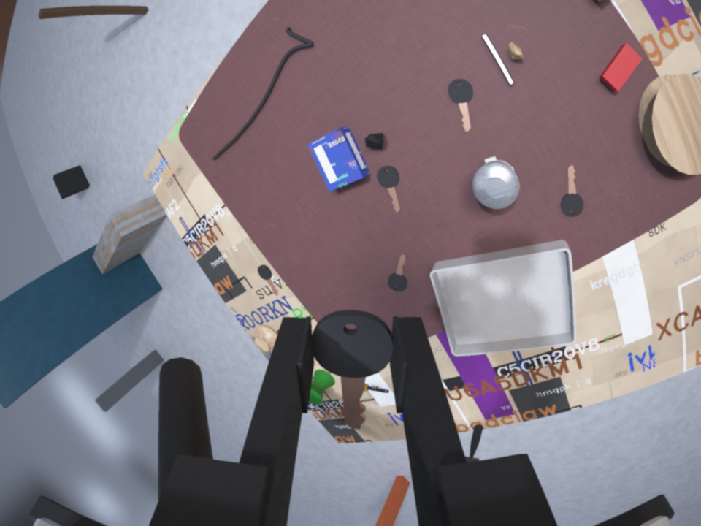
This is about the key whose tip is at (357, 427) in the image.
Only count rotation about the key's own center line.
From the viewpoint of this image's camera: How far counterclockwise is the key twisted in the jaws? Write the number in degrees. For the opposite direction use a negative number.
-5

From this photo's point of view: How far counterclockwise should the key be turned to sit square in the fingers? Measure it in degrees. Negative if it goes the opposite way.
5
